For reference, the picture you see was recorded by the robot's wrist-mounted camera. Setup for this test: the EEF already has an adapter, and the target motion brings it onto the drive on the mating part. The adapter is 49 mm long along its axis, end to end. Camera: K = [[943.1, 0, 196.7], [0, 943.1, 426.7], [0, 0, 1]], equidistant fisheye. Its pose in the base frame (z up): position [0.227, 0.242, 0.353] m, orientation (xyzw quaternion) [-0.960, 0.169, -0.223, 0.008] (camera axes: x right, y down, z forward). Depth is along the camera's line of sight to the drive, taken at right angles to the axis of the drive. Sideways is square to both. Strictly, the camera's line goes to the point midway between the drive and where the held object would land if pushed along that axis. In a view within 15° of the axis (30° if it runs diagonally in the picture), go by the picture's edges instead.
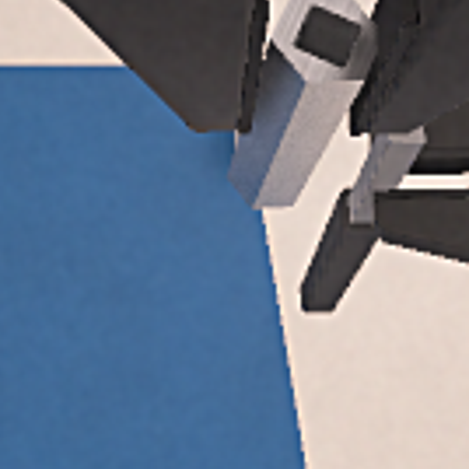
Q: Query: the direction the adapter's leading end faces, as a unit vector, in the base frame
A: [0.34, -0.11, -0.93]
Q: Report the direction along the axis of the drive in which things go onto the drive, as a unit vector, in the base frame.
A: [0.40, -0.15, -0.90]
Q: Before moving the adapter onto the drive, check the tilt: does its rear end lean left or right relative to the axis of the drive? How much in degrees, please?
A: right, 5°
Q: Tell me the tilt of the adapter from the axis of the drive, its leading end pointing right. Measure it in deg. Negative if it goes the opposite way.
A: -5
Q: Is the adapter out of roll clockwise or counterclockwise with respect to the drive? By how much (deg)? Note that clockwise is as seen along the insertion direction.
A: clockwise, 24°
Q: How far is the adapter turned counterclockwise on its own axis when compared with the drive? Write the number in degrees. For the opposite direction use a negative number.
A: -24
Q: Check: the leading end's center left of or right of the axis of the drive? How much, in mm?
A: left, 19 mm
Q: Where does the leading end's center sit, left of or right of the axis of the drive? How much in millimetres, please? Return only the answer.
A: left, 19 mm
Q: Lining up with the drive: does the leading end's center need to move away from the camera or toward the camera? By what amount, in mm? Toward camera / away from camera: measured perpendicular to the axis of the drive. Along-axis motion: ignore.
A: away, 19 mm
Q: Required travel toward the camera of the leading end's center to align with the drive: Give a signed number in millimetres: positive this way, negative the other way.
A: -19
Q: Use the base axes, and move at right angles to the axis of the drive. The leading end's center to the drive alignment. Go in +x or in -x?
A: +x
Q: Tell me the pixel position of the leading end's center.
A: [267, 174]
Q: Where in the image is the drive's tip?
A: [406, 126]
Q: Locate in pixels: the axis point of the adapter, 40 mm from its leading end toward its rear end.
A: [312, 70]
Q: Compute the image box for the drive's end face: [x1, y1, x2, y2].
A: [387, 109, 425, 143]
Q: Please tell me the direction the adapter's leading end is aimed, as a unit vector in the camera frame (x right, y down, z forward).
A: [-0.07, 0.08, 0.99]
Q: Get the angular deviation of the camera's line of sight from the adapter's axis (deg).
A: 22°
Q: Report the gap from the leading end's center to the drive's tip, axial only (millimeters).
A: 2 mm
